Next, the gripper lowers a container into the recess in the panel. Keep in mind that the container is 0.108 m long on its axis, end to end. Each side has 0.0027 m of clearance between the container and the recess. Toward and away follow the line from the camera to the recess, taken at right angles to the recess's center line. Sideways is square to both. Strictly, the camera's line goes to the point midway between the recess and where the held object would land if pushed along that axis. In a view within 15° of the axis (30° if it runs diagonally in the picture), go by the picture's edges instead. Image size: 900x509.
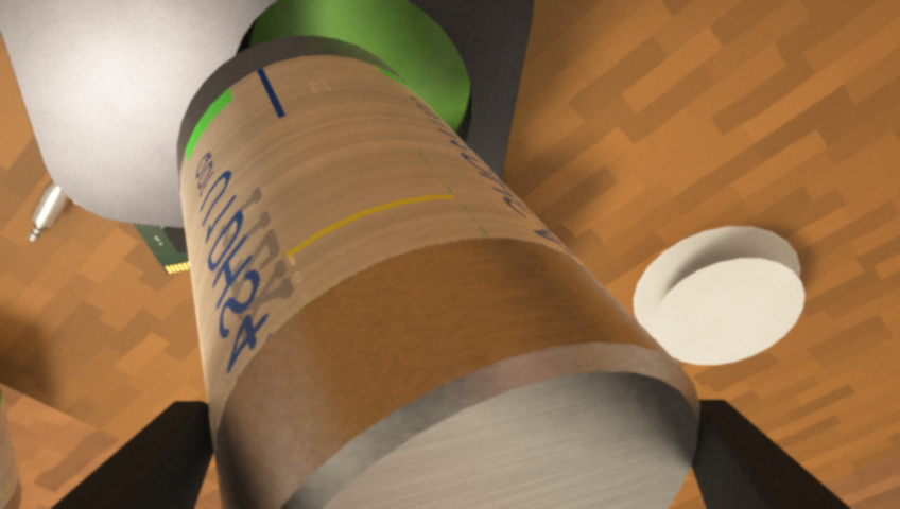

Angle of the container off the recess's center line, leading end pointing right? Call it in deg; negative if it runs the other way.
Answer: -19.8
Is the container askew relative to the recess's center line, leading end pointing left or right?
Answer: Left
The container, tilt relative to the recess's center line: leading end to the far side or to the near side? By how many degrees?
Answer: 10.1 degrees to the far side
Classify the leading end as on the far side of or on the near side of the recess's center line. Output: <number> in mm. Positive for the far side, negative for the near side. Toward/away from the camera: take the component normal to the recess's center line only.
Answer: 6
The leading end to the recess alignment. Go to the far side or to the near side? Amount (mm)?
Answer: 6 mm to the near side
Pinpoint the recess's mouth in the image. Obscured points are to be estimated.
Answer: (353, 109)
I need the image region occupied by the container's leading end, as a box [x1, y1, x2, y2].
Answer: [186, 42, 413, 250]
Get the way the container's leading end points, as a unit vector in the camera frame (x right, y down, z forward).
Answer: [-0.39, -0.55, 0.74]
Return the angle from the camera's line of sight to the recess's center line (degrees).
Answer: 25.9
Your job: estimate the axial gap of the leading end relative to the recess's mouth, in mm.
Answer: 21
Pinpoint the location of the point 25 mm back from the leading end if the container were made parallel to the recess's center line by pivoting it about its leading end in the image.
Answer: (288, 212)
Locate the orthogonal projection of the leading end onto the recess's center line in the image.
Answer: (343, 146)
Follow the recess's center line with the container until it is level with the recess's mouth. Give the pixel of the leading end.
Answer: (321, 118)
